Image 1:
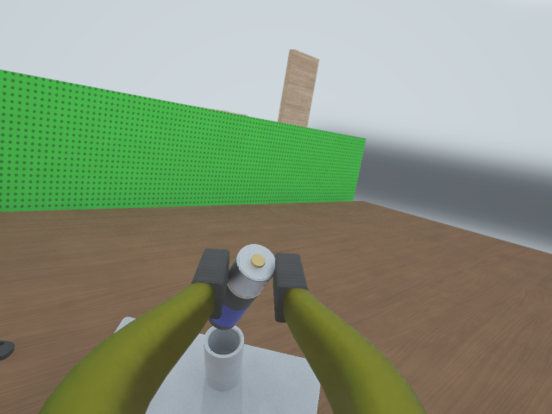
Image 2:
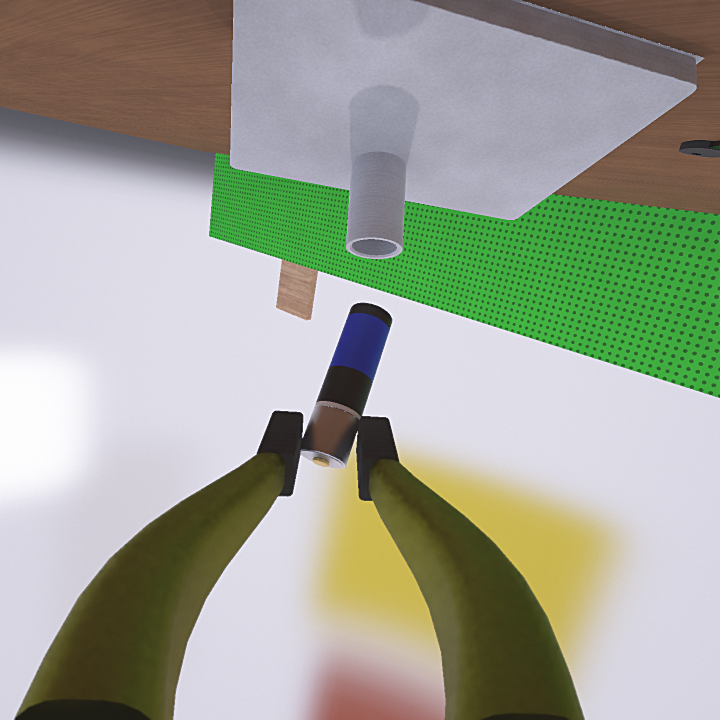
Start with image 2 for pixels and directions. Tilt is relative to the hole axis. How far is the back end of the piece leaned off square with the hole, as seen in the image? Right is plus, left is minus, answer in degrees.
-14°
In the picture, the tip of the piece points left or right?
right
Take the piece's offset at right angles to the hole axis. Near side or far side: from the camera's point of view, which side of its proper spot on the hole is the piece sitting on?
Near side
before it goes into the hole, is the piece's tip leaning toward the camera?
no
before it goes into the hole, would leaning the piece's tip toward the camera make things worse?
no
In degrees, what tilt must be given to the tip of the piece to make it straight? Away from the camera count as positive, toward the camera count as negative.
-17°
